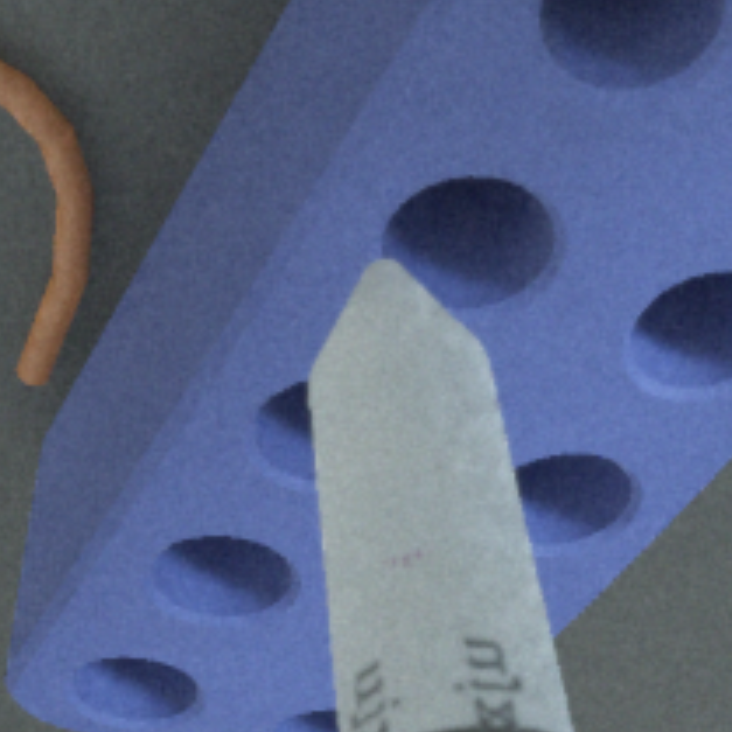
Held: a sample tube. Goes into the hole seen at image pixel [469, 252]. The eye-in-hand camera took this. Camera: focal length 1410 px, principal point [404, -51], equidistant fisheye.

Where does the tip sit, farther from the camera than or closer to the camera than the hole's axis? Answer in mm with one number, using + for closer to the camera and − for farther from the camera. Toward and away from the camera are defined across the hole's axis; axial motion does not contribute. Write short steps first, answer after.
Tip at [384, 275], hole at [469, 252]
Gap along the axis ≈ 11.0 mm
Pushed straight in, it lands at [377, 198]
Its miss has a component of 64.9 px closer to the camera
Scale that way ≈ 8.15 px/mm
Offset = 64.9 / 8.15 = 8.0 mm
Answer: 8.0
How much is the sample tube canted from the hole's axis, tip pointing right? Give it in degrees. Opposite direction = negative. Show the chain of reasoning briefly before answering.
Tip at [384, 275]
30 mm back along its center line: [425, 547]
If it were straight, that would be at [407, 547]
The difference has a component of 17.7 px right
At about 14.16 px/mm, that's 17.7 / 14.16 = 1.2 mm
Its rear end leans asin(1.2 / 30) = 2° that way, so its tip points left
Answer: -2
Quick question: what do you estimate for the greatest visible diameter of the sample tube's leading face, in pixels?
42
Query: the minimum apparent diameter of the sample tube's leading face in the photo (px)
31
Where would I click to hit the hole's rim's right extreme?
[556, 240]
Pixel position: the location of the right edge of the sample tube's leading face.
[404, 272]
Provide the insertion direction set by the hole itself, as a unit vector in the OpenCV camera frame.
[-0.07, -0.46, 0.88]
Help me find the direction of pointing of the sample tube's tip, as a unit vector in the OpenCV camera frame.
[-0.11, -0.47, 0.88]
